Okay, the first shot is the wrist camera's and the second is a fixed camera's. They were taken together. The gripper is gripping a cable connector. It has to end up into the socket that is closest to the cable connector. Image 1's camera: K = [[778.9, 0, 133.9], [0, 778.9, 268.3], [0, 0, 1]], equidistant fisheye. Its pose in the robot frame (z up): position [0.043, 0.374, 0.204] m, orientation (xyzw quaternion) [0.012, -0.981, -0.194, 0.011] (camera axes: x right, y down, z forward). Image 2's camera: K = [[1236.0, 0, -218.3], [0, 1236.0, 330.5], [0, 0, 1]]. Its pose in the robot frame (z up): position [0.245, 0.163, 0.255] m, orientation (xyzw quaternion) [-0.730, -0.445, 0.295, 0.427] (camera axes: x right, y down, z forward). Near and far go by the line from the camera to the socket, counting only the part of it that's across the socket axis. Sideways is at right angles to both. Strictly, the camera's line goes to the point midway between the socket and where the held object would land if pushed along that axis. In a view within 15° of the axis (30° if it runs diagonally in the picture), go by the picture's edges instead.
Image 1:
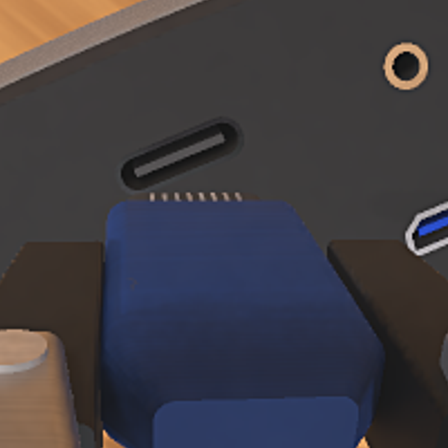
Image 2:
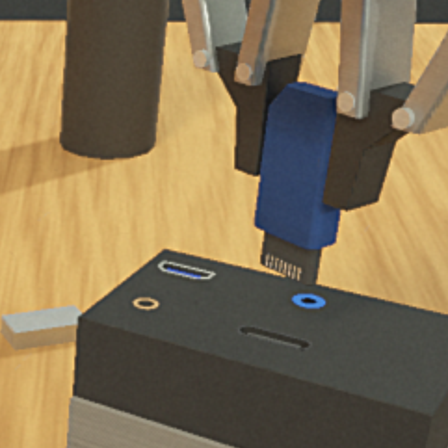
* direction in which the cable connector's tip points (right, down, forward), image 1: [-0.02, -0.38, 0.92]
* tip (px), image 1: (193, 208)
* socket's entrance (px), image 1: (179, 156)
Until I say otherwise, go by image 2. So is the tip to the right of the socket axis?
yes
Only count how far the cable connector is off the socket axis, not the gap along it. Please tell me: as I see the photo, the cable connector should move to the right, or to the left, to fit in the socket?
To the left
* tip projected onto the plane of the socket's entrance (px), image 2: (278, 334)
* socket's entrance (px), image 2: (273, 337)
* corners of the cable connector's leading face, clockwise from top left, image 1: (124, 192), (263, 192), (261, 224), (124, 225)
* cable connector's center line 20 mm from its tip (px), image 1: (211, 270)
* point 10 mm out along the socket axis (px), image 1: (185, 174)
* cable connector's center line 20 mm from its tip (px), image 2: (298, 202)
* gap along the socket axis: 18 mm
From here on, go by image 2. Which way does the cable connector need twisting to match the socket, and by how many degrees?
Counterclockwise, 23°
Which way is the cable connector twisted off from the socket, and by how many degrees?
Clockwise, 23°
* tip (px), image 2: (287, 273)
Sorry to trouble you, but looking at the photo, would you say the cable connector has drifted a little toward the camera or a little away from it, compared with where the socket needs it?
away
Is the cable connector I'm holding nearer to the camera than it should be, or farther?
It's farther than it should be.
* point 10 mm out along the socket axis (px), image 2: (279, 304)
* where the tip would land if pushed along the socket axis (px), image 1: (182, 170)
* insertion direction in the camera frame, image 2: [0.05, 0.89, 0.46]
